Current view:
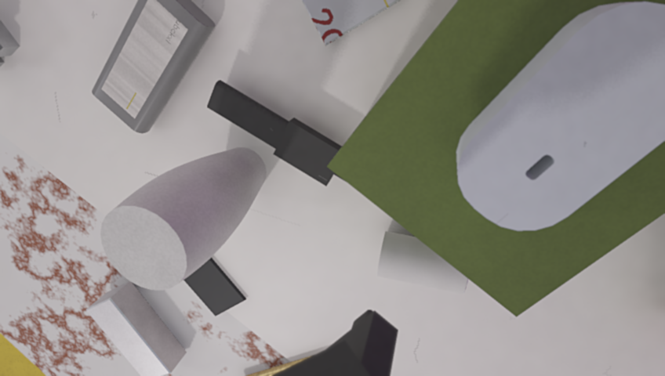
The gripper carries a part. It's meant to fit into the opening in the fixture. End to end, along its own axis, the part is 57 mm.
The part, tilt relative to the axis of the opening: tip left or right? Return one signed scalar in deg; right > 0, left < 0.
1
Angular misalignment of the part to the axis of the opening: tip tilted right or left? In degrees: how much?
1 degree right
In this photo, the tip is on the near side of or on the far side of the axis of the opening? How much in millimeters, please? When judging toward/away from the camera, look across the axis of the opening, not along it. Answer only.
20.0 mm to the far side
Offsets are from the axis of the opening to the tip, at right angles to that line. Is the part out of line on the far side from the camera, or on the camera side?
On the far side from the camera, 20.0 mm.
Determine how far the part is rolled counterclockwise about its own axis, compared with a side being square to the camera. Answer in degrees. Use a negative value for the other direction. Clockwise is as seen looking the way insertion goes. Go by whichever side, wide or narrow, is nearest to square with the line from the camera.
-27
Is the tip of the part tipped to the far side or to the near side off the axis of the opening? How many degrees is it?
1 degree to the near side
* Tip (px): [365, 318]
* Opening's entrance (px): [539, 167]
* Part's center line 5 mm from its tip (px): [359, 338]
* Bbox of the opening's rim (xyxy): [525, 155, 554, 179]
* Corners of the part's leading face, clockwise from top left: [351, 322], [369, 307], [378, 314], [360, 329]
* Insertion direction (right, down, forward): [0.25, -0.38, 0.89]
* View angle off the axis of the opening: 23 degrees
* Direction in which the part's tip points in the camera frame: [0.26, -0.40, 0.88]
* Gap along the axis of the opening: 20.5 mm
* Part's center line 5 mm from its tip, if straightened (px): [359, 338]
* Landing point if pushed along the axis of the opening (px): [381, 257]
